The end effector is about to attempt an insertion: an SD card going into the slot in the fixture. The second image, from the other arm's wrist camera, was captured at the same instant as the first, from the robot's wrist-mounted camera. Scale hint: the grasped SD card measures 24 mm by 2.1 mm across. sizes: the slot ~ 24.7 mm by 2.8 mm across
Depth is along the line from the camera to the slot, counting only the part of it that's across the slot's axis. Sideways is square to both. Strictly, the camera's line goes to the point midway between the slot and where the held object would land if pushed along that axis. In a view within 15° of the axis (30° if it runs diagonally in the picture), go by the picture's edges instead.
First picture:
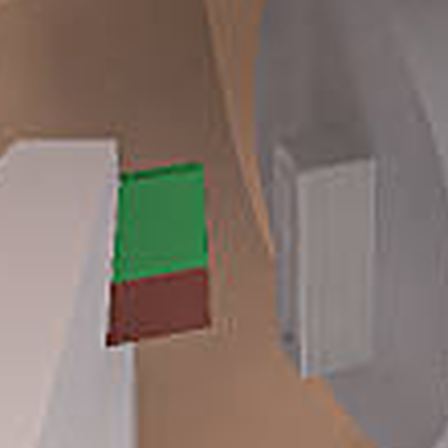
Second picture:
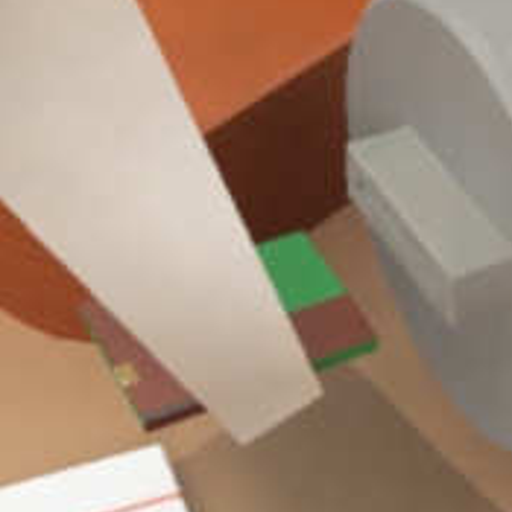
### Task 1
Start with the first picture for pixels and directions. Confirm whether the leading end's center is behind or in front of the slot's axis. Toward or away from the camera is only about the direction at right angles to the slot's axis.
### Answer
Behind
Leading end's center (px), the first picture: (205, 246)
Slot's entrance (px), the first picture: (286, 263)
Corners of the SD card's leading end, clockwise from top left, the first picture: (199, 161), (204, 169), (212, 326), (207, 317)
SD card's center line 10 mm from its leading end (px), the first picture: (128, 260)
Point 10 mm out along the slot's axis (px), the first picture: (209, 279)
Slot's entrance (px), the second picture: (396, 233)
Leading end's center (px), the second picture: (340, 288)
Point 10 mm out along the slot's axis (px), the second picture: (328, 256)
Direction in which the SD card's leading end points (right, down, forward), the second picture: [0.86, -0.30, 0.42]
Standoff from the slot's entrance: 8.3 mm
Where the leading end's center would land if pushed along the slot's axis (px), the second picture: (395, 269)
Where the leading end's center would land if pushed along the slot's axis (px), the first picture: (267, 234)

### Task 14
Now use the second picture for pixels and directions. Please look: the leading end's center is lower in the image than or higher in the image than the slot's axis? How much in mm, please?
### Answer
Lower, 4.6 mm

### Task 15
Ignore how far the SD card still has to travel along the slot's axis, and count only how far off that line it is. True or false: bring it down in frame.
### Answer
False
